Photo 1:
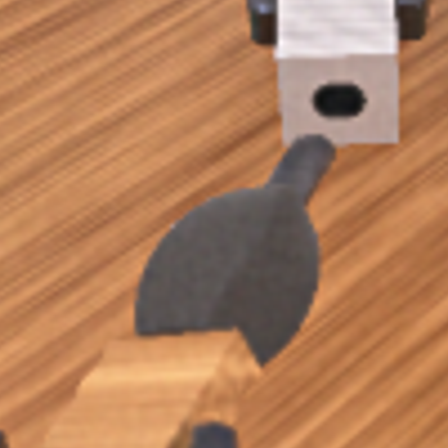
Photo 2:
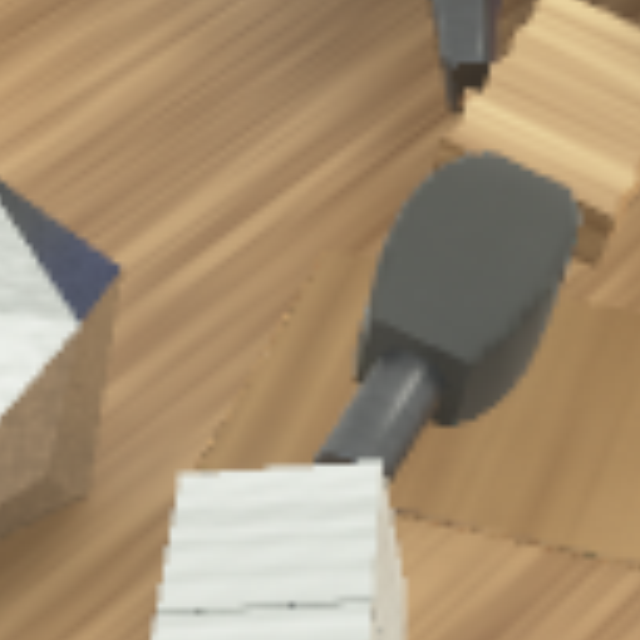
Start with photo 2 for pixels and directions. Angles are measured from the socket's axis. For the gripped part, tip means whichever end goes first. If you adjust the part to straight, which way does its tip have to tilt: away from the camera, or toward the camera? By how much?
Toward the camera, 5 degrees
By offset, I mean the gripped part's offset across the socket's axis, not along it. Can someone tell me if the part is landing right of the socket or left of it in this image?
It's landing right of it.
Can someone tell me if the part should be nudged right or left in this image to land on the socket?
It should be nudged left.
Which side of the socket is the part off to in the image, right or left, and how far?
Right, 3.0 mm
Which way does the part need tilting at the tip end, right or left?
Right
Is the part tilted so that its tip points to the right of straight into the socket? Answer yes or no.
no
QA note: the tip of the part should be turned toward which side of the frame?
Right
